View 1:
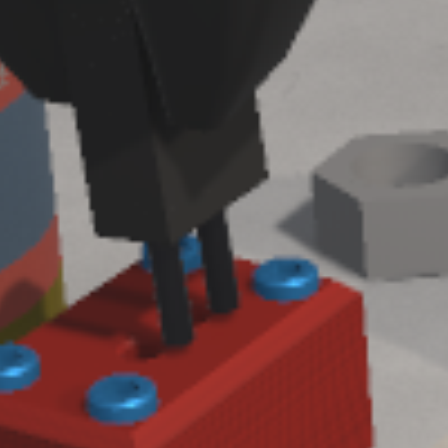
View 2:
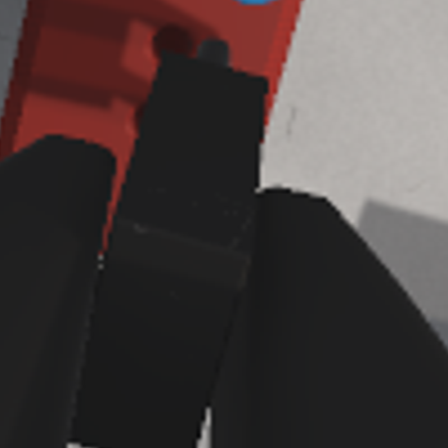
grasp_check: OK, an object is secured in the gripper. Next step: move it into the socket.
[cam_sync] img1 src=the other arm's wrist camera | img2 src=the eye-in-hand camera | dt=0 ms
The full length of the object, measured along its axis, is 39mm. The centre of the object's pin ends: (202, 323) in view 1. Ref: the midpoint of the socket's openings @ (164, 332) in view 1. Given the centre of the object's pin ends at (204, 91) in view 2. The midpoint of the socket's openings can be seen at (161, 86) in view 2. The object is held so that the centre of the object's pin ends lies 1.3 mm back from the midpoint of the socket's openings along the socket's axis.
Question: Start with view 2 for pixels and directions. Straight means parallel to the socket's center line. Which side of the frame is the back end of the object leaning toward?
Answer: Left
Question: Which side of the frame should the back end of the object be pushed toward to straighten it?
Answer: Right
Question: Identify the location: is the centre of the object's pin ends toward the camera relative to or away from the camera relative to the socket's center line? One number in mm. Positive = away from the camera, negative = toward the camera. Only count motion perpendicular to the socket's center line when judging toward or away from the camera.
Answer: -0.3
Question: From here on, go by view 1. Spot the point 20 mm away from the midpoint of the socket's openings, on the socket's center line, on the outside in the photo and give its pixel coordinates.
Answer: (146, 145)
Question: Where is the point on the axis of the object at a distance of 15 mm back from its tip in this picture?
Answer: (179, 181)
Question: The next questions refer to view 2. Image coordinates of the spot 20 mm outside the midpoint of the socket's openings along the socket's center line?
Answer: (151, 195)
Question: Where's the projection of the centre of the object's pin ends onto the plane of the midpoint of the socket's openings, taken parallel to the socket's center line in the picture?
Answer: (204, 85)
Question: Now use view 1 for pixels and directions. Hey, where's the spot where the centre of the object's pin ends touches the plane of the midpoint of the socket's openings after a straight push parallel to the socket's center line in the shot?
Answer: (203, 335)
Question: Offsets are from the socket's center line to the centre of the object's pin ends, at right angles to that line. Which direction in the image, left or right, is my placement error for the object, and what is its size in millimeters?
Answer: Right, 3.8 mm
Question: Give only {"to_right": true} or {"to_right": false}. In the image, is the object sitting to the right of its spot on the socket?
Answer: {"to_right": true}
